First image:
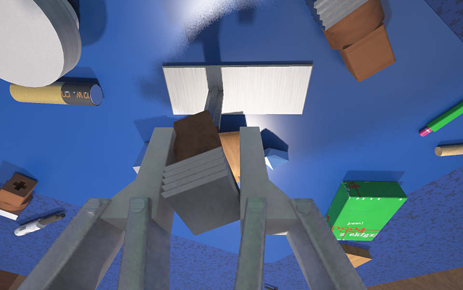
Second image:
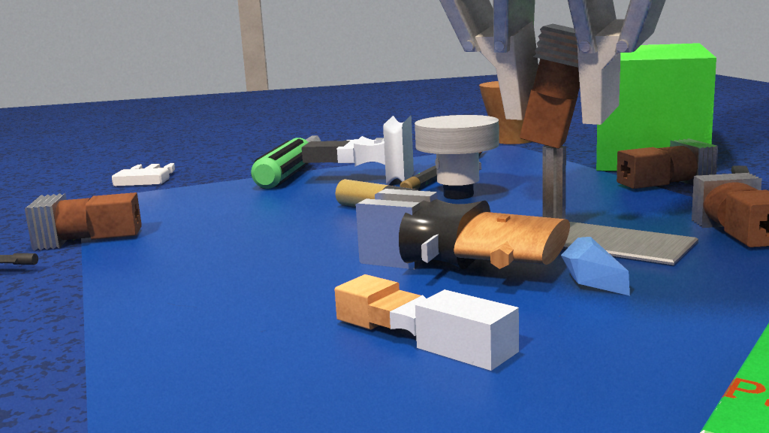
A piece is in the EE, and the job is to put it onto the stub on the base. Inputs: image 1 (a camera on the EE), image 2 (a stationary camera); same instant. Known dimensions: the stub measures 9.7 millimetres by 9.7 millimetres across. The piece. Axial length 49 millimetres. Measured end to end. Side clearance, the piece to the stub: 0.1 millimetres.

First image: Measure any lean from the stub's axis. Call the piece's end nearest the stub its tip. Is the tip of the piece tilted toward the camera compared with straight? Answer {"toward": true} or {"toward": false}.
{"toward": false}
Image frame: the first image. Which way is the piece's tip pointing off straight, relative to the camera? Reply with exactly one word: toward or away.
away
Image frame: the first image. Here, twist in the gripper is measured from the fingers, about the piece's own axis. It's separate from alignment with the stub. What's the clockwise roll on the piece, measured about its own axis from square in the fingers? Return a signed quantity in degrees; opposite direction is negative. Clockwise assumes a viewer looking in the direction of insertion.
-15
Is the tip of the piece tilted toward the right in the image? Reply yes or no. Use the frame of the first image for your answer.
no
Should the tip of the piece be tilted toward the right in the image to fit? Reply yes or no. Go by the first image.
yes
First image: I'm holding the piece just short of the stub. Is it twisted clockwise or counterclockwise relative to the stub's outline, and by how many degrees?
Counterclockwise, 15 degrees.
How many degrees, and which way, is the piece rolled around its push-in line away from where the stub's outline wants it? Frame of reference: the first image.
15° counterclockwise.
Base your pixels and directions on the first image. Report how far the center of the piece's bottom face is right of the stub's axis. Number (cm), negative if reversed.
-0.61
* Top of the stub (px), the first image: x=209, y=128
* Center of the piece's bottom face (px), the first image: x=197, y=130
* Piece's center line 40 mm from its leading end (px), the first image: x=206, y=188
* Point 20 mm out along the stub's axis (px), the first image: x=205, y=155
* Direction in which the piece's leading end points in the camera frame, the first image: [-0.20, -0.59, 0.78]
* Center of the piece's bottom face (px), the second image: x=542, y=139
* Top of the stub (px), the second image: x=554, y=146
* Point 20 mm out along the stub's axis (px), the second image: x=554, y=101
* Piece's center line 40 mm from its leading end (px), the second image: x=565, y=51
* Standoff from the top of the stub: 0.23 cm
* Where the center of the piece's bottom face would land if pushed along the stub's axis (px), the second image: x=542, y=145
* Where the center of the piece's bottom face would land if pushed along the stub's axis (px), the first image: x=198, y=127
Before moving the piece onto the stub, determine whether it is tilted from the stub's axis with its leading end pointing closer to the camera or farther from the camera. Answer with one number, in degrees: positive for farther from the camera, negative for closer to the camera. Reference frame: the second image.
2
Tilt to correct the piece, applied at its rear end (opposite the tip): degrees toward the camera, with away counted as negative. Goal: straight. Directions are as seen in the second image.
-2°
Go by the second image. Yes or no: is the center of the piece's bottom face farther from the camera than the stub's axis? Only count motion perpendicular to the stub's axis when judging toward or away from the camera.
Yes
